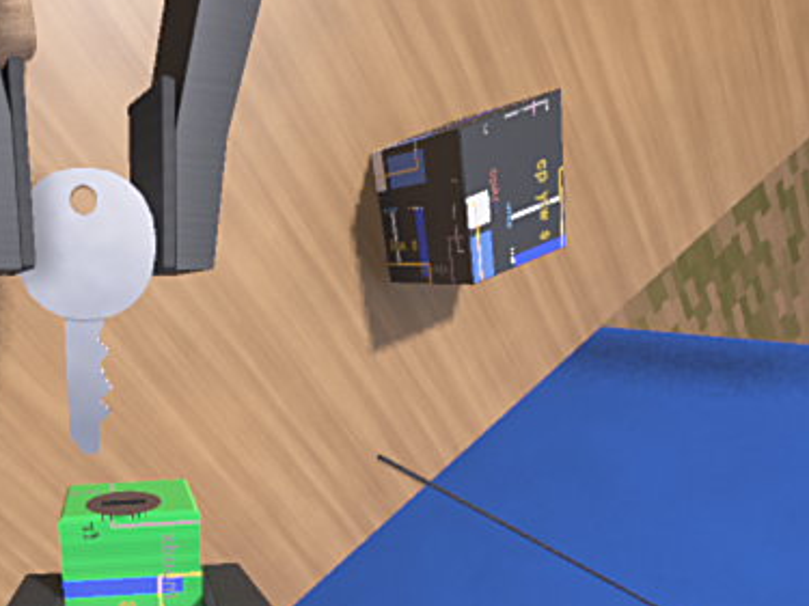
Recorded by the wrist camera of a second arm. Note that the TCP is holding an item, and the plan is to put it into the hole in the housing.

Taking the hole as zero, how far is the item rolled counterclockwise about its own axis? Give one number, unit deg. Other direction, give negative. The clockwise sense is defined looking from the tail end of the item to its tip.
1

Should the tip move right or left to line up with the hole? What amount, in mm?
4.7 mm right

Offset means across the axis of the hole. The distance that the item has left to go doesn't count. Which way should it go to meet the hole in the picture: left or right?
Right

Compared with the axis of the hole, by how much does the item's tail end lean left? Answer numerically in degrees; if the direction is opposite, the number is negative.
-2

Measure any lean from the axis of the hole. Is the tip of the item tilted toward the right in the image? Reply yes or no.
no

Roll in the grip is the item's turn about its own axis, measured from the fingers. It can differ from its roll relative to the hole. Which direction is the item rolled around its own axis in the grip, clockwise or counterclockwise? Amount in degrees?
21° clockwise

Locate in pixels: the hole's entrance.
[123, 502]

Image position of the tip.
[91, 452]

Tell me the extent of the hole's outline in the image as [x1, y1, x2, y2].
[100, 499, 145, 506]

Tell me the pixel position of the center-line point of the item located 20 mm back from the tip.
[87, 326]

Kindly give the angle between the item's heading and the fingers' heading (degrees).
2

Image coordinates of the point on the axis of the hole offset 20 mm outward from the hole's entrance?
[116, 383]

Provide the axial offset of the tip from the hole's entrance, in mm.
8.9

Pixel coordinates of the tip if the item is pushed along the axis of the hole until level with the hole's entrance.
[95, 504]
